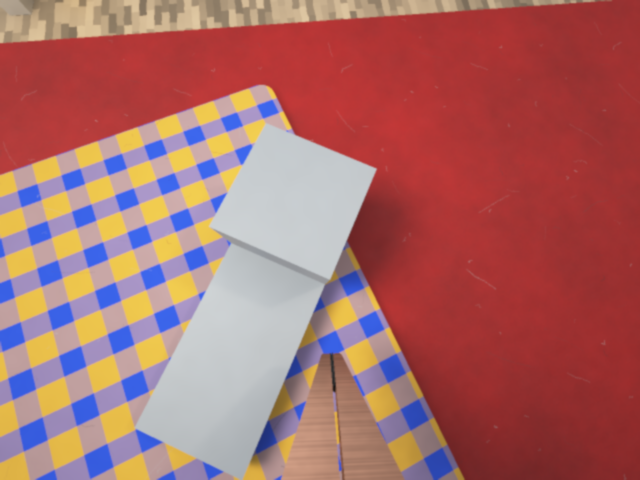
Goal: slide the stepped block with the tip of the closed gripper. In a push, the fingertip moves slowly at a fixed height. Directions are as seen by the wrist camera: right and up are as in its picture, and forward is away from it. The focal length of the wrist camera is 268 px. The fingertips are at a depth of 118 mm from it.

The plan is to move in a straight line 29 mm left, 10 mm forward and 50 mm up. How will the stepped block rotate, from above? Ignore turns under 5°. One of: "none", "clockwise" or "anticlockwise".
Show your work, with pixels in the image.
The push goes from (331, 356) to (269, 243).
In the image, it goes mostly up.
The center of mass is at (279, 256). Projected to the push's height, it's at (274, 249).
The push's line passes through the center of mass.
Pushing up, through the center of mass, slides it with almost no turn.
Answer: none

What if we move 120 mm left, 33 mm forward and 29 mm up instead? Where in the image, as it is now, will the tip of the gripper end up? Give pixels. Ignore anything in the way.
(117, 278)

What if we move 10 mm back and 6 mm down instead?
(332, 381)

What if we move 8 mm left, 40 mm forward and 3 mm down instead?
(313, 331)

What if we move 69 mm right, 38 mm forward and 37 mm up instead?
(446, 264)
